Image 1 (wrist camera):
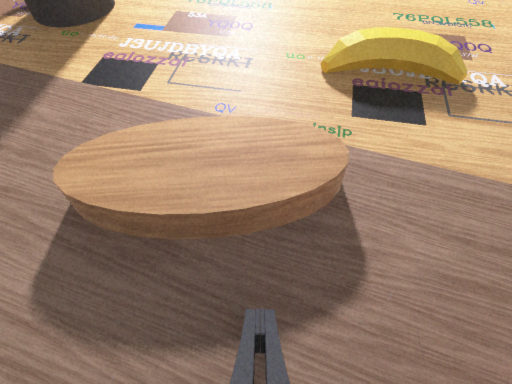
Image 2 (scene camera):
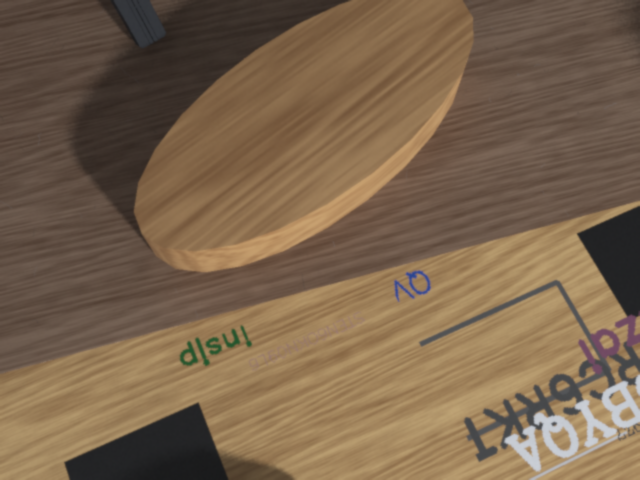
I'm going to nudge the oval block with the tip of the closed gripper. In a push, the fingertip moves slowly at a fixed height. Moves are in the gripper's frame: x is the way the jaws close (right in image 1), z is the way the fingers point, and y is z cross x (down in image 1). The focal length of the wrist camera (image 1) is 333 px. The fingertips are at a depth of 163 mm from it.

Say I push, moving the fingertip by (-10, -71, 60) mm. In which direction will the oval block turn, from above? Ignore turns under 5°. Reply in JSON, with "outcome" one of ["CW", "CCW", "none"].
{"outcome": "CCW"}

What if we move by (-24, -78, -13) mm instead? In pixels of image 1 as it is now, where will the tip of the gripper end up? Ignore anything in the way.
(206, 154)

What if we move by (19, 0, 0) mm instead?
(299, 317)

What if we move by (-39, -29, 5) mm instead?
(182, 256)

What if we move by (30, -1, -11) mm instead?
(326, 325)

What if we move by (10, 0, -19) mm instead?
(282, 335)
